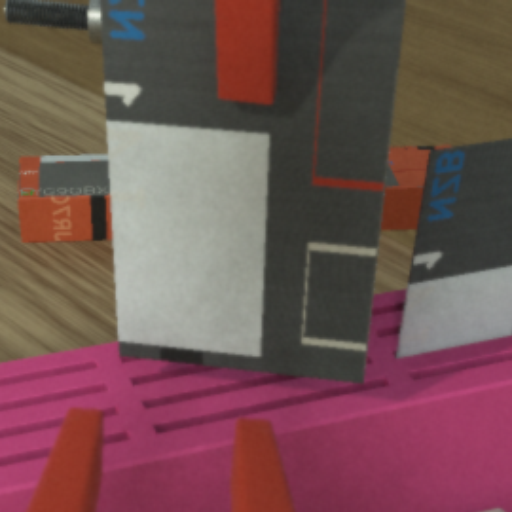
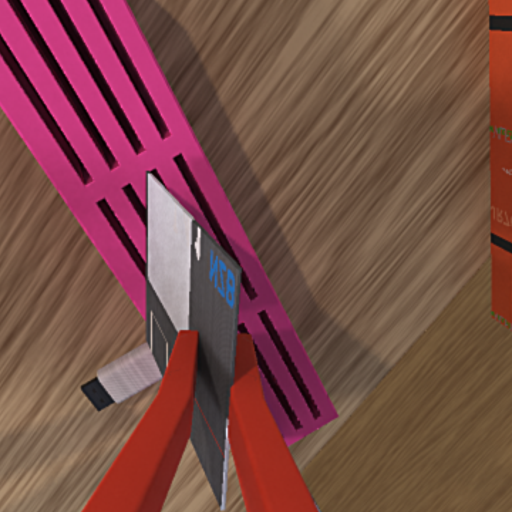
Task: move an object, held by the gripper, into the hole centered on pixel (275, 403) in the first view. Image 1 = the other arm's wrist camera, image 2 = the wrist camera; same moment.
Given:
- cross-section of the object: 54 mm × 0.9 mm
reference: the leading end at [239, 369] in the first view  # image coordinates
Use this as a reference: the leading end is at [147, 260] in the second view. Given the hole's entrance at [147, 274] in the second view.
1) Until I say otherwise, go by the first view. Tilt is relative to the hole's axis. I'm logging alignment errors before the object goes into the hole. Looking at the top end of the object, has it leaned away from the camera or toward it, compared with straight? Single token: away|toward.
away
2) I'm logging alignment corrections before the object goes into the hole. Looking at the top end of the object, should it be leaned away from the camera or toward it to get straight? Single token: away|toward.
toward
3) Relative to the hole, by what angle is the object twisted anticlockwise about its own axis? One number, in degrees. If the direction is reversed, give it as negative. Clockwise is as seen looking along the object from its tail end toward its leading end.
-30.6
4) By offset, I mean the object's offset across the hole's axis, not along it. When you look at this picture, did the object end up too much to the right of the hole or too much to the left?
left
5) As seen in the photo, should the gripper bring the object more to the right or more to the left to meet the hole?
It should bring it more to the right.
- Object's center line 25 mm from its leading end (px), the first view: [242, 267]
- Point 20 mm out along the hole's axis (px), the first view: [281, 329]
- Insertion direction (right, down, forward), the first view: [-0.03, 0.75, 0.66]
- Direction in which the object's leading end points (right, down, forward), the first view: [-0.01, 0.78, 0.62]
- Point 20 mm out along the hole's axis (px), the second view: [157, 298]
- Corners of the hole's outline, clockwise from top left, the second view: [96, 203], [104, 198], [191, 335], [184, 339]
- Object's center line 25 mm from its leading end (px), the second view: [164, 289]
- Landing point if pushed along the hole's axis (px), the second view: [142, 250]
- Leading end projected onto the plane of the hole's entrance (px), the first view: [238, 402]
